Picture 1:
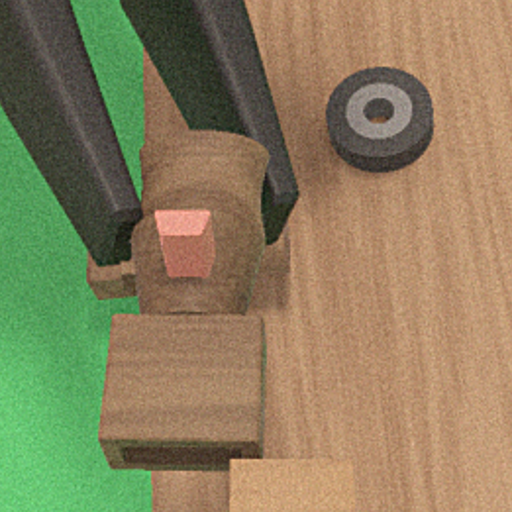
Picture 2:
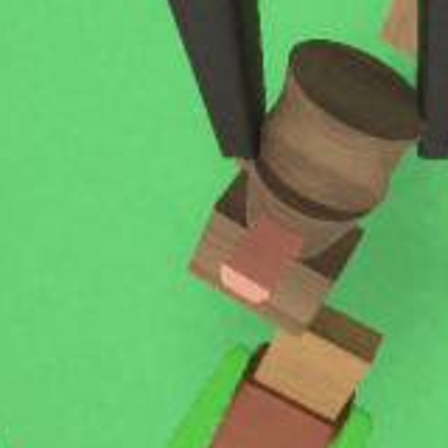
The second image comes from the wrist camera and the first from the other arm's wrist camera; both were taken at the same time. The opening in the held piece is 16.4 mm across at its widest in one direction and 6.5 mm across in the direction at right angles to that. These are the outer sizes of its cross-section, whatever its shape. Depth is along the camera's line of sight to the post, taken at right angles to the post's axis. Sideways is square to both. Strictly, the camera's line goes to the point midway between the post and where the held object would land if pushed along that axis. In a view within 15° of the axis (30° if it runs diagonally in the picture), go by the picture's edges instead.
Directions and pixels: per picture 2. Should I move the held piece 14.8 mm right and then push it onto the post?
Not yet. Tilt the held piece's back end 2.1° left, pivoting on its leading end. Roll it 2.9° counterclockwise, as seen from its back end. Then make that move, and guide it straight on.
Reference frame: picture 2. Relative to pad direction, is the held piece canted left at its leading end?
Yes
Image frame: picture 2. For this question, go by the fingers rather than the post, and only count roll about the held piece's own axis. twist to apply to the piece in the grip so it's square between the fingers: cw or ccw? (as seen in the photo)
ccw
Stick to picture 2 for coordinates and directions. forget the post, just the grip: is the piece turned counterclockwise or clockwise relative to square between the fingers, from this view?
clockwise
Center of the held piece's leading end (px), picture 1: (181, 456)
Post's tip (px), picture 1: (290, 467)
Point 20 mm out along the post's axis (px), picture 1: (288, 331)
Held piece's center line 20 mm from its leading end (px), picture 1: (191, 323)
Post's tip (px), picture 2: (334, 326)
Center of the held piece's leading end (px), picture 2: (258, 280)
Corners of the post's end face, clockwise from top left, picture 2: (299, 289), (384, 334), (371, 364), (283, 318)
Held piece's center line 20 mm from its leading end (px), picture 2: (293, 213)
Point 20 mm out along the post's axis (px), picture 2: (372, 263)
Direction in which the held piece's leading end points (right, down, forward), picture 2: [-0.36, 0.62, 0.70]
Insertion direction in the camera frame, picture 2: [-0.32, 0.63, 0.71]
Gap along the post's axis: 1.5 mm
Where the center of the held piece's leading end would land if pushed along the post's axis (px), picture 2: (256, 285)
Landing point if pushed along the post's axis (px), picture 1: (181, 467)
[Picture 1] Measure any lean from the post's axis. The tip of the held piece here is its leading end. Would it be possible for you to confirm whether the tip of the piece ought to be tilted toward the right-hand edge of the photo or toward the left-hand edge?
It ought to be tilted toward the right-hand edge.
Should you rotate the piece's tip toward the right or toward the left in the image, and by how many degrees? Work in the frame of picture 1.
Toward the right, 2.1°
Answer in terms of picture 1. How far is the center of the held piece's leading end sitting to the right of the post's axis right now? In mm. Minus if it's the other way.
-14.8
